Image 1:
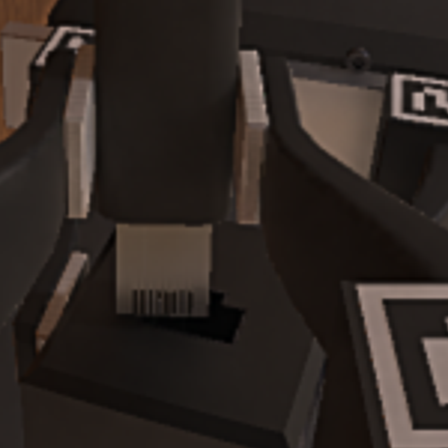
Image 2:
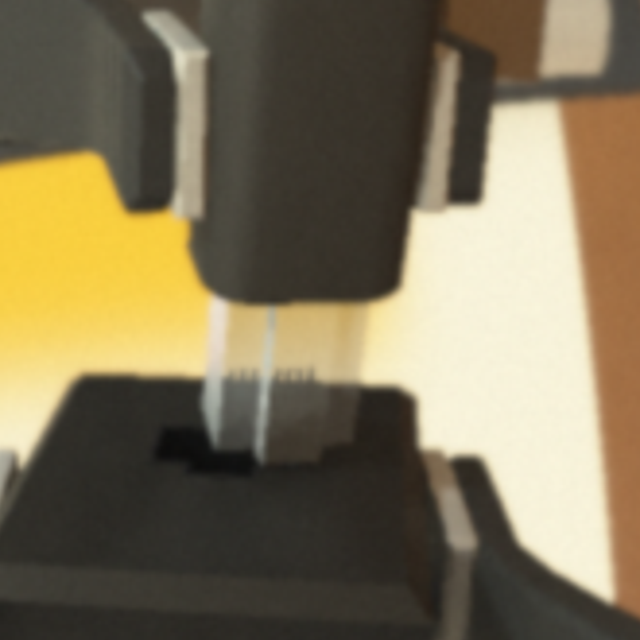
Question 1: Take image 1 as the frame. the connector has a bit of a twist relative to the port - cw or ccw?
ccw
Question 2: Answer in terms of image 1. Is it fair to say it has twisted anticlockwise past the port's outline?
Yes
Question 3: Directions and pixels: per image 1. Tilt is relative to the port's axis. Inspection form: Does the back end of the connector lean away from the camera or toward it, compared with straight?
The back end leans 8.4° away from the camera.
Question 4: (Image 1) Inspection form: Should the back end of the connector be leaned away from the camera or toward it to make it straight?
The back end should be leaned 8.4° toward the camera.
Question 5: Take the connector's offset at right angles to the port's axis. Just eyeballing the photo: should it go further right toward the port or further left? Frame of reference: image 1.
It should go further right.
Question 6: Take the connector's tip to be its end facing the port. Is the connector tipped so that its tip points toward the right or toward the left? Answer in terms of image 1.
Its tip points toward the right.
